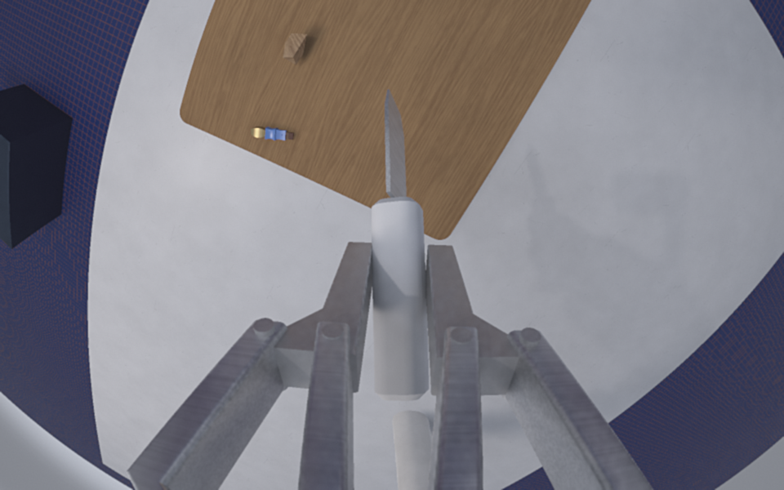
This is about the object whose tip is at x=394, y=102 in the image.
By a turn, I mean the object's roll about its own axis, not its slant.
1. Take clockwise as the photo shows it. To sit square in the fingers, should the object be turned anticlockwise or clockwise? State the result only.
clockwise
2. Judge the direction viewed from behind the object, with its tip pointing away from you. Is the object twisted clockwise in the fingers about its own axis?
no
